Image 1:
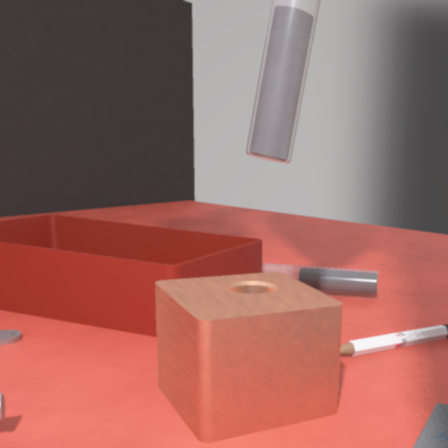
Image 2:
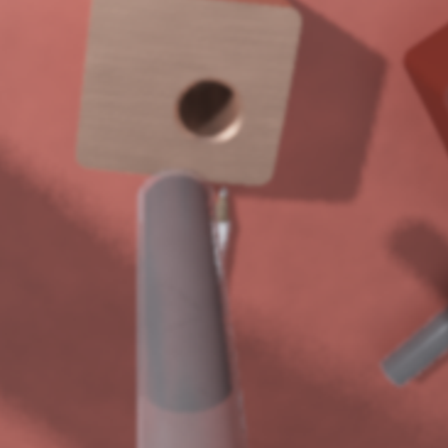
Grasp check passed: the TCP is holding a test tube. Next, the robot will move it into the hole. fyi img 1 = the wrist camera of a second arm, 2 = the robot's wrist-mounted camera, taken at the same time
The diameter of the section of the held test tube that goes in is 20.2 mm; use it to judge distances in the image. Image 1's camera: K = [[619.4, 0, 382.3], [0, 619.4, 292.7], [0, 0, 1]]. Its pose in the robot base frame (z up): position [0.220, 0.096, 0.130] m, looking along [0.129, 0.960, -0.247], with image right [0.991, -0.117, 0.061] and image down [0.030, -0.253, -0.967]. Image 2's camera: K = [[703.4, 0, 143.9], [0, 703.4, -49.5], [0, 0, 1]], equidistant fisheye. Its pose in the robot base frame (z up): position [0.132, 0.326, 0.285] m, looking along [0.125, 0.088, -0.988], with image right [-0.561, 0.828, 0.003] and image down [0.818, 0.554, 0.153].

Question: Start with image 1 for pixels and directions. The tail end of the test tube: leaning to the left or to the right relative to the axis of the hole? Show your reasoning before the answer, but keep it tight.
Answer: Leading end at (267, 159)
50 mm back along its center line: (288, 45)
If it were straight, that would be at (269, 40)
The difference has a component of 19.1 px to the right
At about 2.34 px/mm, that's 19.1 / 2.34 = 8.2 mm
Its tail end leans asin(8.2 / 50) = 9° that way, so its leading end points to the left
=> right

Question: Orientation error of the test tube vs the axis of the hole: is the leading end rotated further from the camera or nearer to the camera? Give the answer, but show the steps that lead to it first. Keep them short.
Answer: If it were straight, the test tube would be seen about 87° from end-on
It's seen about 93° from end-on
Its tail end leans 93 - 87 = 6° further from the camera, so its leading end points nearer to the camera
=> nearer

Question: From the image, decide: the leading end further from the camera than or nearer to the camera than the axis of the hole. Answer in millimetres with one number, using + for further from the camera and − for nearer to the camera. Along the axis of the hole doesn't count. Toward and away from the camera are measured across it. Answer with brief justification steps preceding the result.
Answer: Image 1: leading end at (267, 159), hole at (251, 287)
Image 2: leading end at (176, 195), hole at (209, 111)
Let g be the gap along the axis, d the offset away from image 1's camera, and s the offset to the right in image 1
s ≈ 6.7 mm
In image 1 it looks 57.5 mm out along the axis: 0.97 g + 0.25 d = 57.5
In image 2 it looks -13.9 mm across the axis (right is positive): 0.72 d - 0.7 s = -13.9
Solving: g = 62.6 mm, d = -12.8 mm
=> -12.8
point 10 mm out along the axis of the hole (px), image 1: (251, 267)
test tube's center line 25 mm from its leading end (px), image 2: (180, 260)
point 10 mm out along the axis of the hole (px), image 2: (211, 122)
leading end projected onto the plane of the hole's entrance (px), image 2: (168, 110)
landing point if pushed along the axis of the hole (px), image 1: (265, 293)
